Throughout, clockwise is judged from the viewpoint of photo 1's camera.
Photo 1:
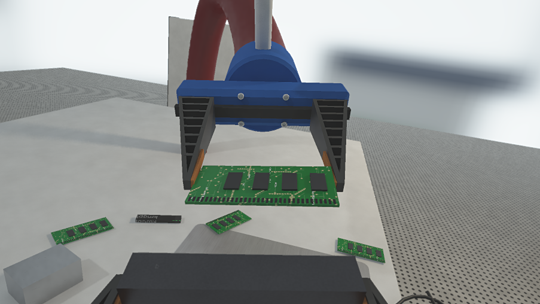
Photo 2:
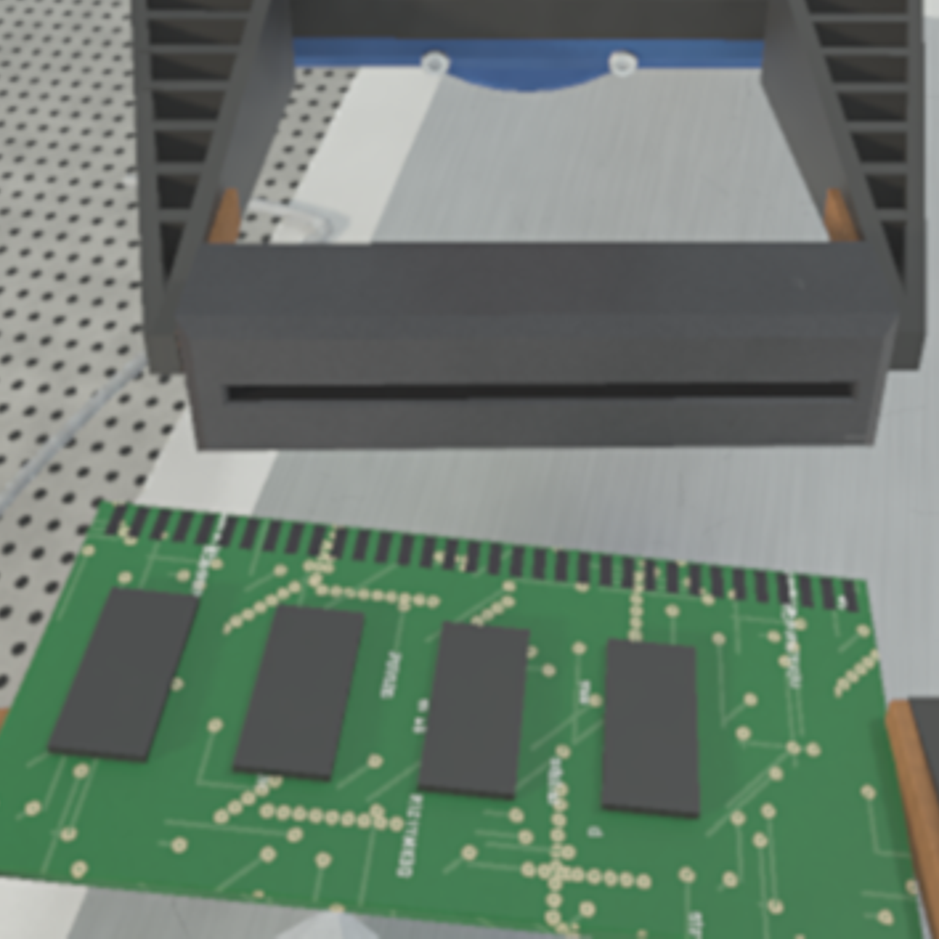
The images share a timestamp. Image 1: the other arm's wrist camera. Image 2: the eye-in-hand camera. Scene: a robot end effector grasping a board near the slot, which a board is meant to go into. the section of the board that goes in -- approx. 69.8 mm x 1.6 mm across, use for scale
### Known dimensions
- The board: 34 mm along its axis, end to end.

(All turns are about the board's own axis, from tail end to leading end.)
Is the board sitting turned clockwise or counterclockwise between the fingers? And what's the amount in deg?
3.4° counterclockwise
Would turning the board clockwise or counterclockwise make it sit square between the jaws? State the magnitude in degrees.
3.4° clockwise
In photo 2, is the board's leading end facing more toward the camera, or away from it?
Away
